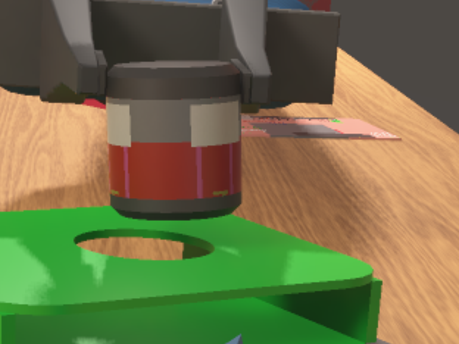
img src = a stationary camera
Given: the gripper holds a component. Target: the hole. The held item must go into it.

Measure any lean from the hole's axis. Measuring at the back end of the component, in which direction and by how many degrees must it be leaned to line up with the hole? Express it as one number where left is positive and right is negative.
-5.0°

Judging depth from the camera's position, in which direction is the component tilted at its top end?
Away from the camera's position

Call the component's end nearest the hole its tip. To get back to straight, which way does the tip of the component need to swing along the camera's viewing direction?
Away from the camera

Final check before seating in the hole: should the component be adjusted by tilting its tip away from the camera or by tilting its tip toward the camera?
It should be adjusted by tilting its tip 3.1° away from the camera.

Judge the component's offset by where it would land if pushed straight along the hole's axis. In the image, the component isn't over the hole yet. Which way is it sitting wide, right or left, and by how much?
Right, 6.8 mm

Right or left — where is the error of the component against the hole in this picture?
Right

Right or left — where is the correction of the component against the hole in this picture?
Left
